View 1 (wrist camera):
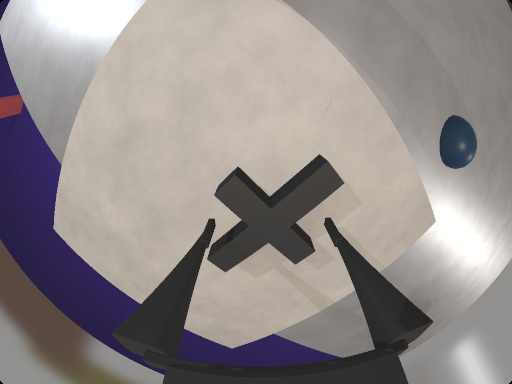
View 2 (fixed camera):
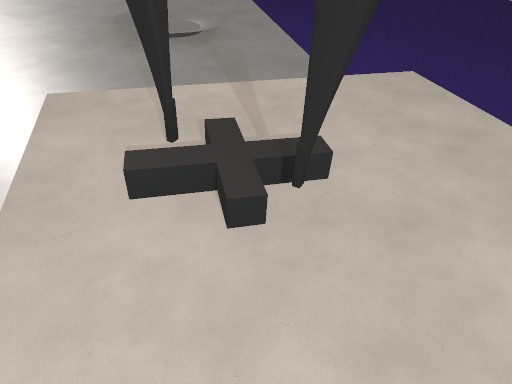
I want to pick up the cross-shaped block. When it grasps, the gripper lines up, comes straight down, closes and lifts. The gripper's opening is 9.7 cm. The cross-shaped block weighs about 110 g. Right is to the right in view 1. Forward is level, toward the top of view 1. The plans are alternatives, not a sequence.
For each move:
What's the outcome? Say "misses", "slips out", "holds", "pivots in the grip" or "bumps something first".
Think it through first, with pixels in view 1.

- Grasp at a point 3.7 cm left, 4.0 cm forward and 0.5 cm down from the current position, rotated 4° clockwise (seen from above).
Open fingertips: (171, 173) and (285, 180)
Their height above the table: 0.9 cm
Way in: a finger hits the cross-shaped block at (292, 191).
Answer: bumps something first

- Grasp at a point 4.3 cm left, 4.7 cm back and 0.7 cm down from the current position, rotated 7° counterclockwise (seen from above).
Open fingertips: (184, 258) and (273, 252)
Their height above the table: 0.7 cm
Way in: clear.
The fingers overlap it by 1.5 cm from their tips.
They meet a corner or a slope.
That's too steep for friction to hold.
Answer: slips out
